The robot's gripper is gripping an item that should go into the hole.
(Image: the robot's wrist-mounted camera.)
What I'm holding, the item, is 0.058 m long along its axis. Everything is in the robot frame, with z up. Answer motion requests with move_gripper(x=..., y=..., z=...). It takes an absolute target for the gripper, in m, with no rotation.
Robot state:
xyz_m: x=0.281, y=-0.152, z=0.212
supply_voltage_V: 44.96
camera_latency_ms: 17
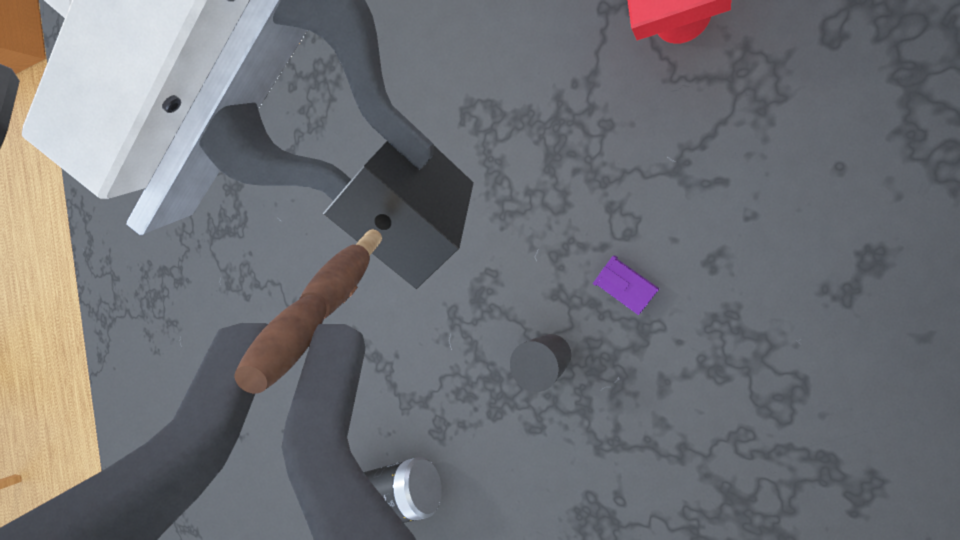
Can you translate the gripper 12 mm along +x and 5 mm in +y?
move_gripper(x=0.293, y=-0.147, z=0.212)
